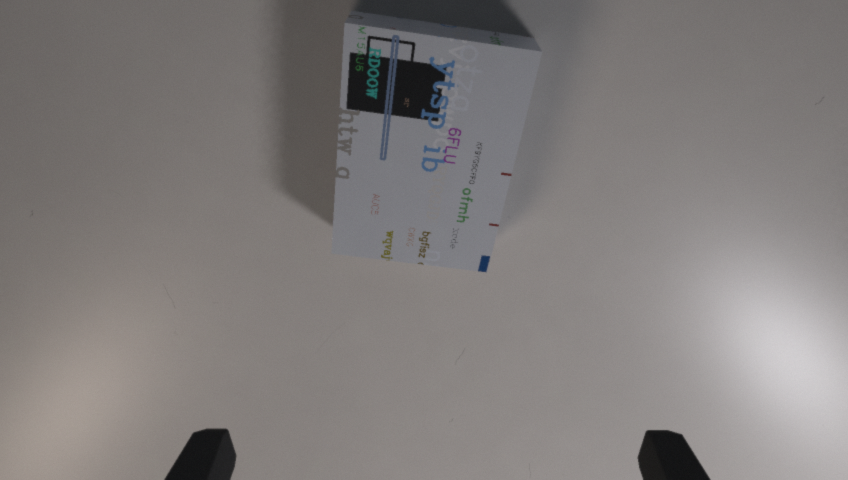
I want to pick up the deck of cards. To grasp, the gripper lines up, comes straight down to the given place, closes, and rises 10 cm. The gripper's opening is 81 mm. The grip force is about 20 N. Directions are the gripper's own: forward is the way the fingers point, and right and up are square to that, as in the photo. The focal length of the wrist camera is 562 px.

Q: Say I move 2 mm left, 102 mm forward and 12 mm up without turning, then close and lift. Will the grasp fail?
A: Yes.

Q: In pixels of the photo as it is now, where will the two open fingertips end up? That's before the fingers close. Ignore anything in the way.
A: (308, 163) and (548, 162)

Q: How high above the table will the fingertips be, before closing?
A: 21 mm

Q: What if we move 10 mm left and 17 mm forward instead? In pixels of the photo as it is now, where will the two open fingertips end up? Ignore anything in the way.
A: (210, 379) and (572, 380)

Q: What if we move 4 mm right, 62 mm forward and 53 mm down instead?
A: (327, 386) and (565, 387)
